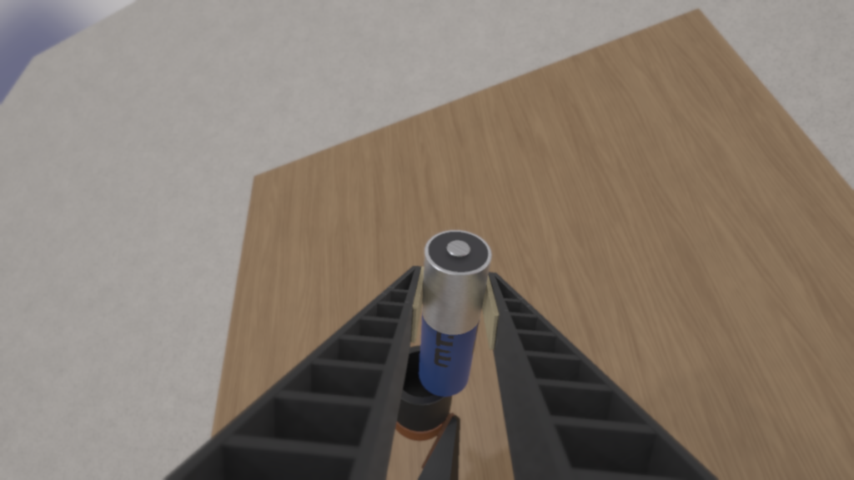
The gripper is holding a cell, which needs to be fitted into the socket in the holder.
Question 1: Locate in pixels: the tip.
(444, 373)
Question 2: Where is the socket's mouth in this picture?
(421, 373)
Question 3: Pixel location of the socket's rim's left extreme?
(396, 370)
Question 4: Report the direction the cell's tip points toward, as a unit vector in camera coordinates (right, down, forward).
[-0.04, 0.76, 0.65]
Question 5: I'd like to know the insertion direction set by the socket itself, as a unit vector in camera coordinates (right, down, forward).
[-0.04, 0.76, 0.65]
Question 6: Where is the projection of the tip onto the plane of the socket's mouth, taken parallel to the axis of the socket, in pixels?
(443, 375)
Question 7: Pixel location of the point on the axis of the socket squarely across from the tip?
(421, 371)
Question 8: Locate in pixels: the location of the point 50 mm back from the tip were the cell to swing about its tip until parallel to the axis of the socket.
(453, 294)
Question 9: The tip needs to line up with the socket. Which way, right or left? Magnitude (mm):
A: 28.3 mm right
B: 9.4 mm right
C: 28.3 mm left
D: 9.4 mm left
D
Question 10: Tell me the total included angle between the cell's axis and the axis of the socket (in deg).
0°
